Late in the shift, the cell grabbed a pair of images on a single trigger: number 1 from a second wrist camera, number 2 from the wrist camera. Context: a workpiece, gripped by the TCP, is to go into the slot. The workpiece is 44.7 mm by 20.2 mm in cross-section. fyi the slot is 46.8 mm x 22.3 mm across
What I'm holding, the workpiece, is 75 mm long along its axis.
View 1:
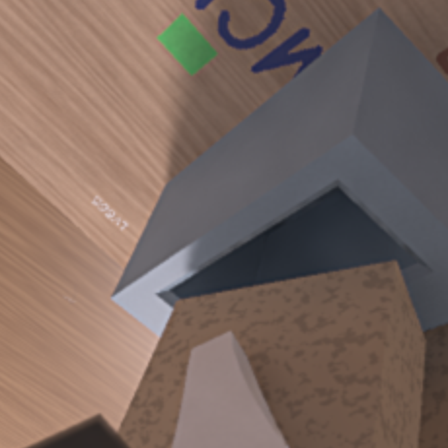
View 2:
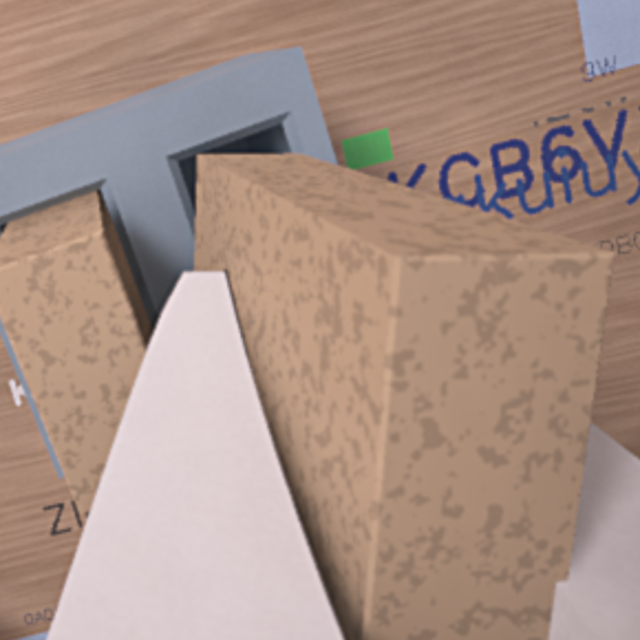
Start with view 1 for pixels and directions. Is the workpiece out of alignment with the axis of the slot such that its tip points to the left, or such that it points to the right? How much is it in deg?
1 degree right

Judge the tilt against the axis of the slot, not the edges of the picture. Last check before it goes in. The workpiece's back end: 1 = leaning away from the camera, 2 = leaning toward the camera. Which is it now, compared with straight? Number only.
2

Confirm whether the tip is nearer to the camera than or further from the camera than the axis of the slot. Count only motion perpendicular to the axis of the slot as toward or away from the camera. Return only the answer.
further

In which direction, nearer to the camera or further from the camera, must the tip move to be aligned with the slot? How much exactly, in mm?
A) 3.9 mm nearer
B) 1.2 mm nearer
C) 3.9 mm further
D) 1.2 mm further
A

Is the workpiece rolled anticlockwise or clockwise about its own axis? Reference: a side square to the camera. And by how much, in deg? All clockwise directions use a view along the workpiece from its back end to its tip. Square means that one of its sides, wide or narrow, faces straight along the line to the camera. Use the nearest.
30 degrees anticlockwise

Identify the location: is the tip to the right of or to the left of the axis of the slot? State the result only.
right

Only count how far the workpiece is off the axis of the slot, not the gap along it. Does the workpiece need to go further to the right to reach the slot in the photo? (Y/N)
N

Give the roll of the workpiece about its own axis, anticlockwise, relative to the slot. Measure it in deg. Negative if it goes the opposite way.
-20

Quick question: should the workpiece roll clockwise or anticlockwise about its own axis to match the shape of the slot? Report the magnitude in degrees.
20 degrees anticlockwise
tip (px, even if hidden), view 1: (292, 318)
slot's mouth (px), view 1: (276, 284)
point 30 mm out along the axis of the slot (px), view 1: (245, 398)
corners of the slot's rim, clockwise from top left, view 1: (166, 295), (336, 192), (417, 269), (234, 350)
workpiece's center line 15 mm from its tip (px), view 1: (278, 370)
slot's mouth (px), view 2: (267, 250)
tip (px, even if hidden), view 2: (244, 266)
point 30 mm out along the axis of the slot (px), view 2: (315, 295)
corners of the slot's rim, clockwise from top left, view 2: (178, 162), (285, 123), (352, 335), (250, 370)
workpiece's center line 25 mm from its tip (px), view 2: (289, 308)
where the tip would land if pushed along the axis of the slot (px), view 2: (238, 260)
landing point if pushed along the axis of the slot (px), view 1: (296, 301)
